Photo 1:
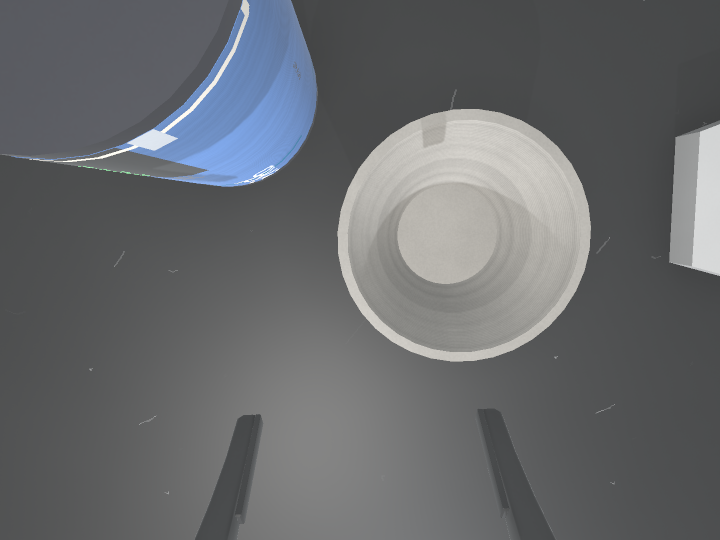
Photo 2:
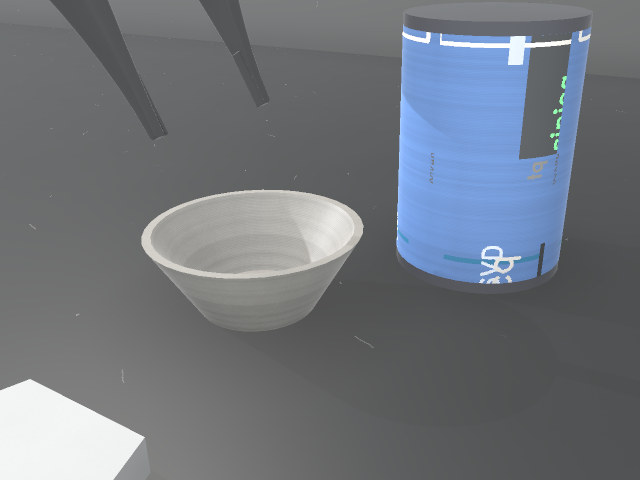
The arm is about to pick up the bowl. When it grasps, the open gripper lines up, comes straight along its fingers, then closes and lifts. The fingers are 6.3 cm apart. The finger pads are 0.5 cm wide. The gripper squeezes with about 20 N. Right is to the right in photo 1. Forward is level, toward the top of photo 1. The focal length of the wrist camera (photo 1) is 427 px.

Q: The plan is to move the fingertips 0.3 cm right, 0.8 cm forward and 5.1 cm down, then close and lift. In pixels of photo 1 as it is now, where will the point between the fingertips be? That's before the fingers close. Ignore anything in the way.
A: (374, 338)

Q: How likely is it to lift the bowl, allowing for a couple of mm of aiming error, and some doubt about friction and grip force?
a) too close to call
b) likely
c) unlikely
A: c
